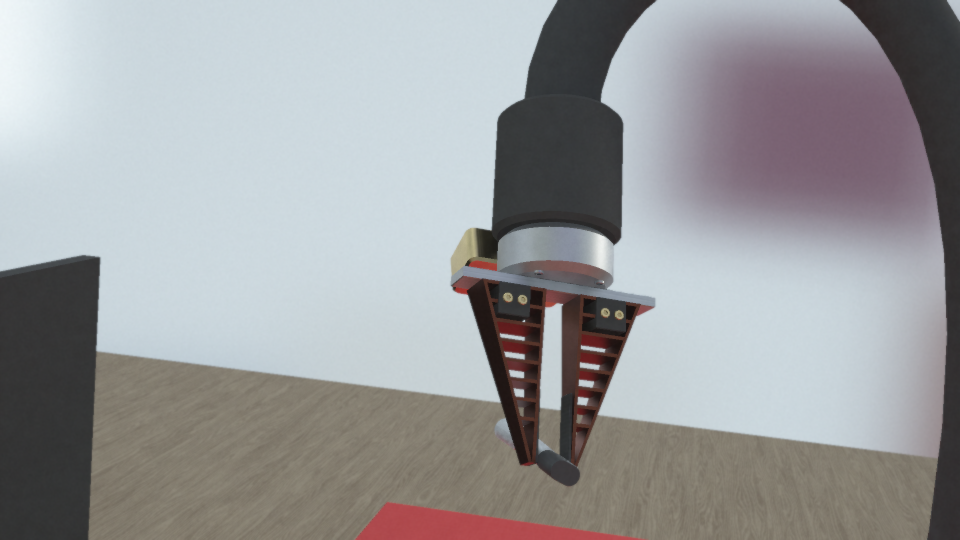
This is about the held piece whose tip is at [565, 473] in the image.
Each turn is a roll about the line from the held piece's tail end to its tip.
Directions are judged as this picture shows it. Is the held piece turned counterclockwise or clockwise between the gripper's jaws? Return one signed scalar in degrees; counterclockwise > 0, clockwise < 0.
-20.3
